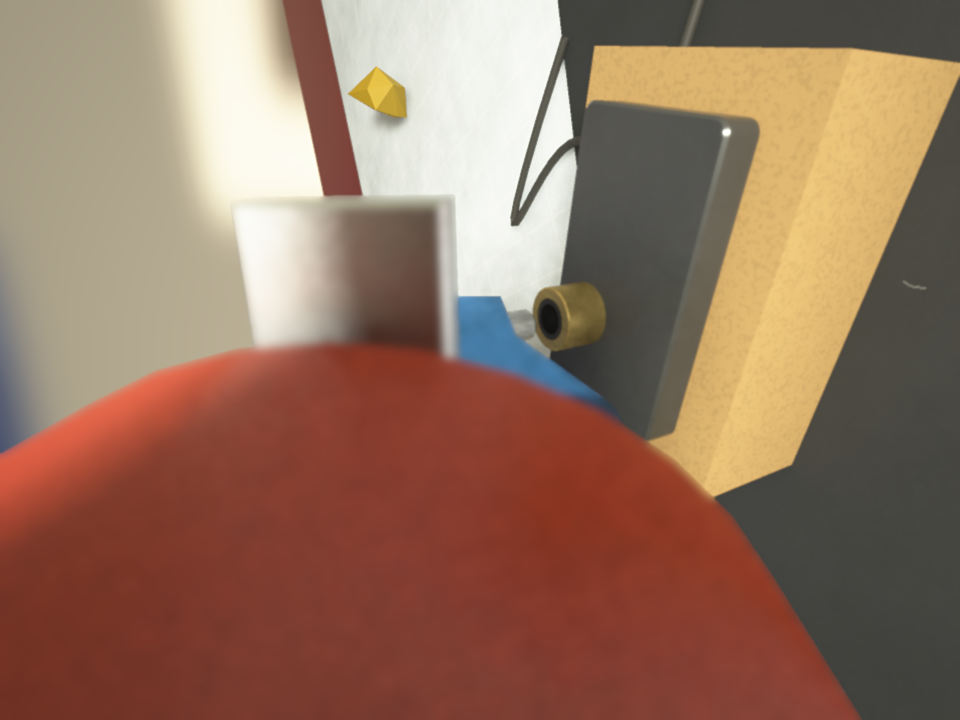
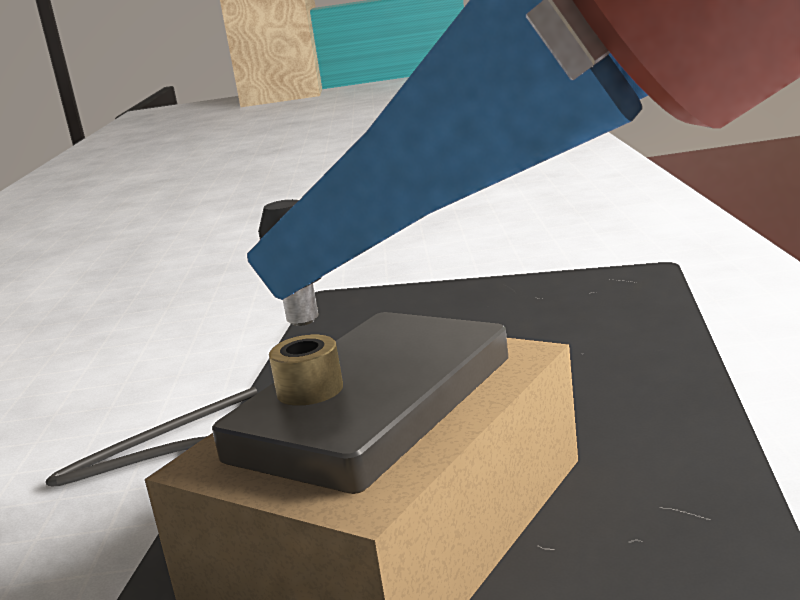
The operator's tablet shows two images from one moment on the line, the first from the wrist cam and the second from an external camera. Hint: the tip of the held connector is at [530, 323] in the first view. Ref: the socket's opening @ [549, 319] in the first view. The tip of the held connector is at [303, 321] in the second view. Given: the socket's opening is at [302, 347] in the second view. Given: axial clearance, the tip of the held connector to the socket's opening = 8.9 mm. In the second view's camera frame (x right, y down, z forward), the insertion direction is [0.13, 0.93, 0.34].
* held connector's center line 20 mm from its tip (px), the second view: [292, 261]
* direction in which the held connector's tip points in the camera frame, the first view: [0.88, -0.17, 0.44]

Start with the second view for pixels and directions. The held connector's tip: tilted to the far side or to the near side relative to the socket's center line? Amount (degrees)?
0 degrees

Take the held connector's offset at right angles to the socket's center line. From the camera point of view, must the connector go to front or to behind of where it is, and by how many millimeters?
To behind, 0.9 mm

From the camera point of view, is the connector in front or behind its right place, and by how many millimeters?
In front, 0.9 mm
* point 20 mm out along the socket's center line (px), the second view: [291, 288]
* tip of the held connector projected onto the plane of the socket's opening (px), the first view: [552, 320]
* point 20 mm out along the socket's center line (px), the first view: [498, 328]
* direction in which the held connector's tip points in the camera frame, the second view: [0.13, 0.93, 0.34]
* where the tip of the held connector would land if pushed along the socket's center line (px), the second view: [308, 347]
